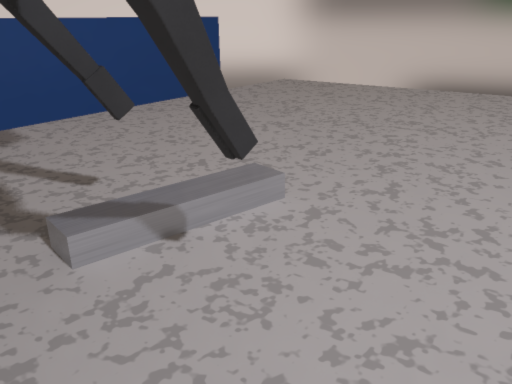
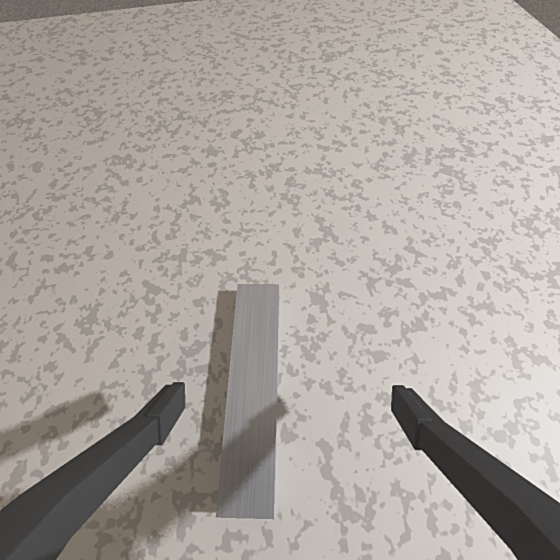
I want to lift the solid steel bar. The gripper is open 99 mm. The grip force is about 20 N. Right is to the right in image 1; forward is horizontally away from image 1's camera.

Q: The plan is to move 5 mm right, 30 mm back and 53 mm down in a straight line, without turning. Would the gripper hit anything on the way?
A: Yes.
